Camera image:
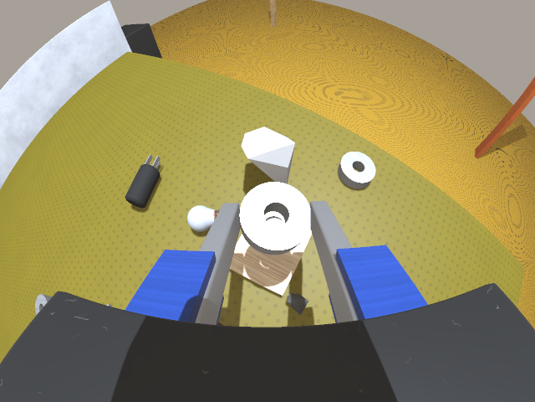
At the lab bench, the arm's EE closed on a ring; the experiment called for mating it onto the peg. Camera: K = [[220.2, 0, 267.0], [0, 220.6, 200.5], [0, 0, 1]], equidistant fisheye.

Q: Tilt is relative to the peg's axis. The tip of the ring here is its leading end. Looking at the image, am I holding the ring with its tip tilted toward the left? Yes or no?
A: Yes

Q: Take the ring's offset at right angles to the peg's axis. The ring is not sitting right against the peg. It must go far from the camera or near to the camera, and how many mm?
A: Near to the camera, by 1 mm.

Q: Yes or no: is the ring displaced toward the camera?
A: No
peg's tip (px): [273, 226]
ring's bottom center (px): [273, 222]
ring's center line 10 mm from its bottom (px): [275, 216]
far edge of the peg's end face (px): [273, 216]
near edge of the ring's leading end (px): [274, 255]
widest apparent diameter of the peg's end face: 21 px
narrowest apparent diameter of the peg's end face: 20 px
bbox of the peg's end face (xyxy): [263, 216, 284, 236]
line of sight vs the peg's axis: 18°
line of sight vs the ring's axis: 20°
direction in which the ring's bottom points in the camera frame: [-0.10, 0.41, 0.91]
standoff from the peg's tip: 4 mm
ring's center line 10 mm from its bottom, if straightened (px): [273, 216]
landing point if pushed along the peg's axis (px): [273, 224]
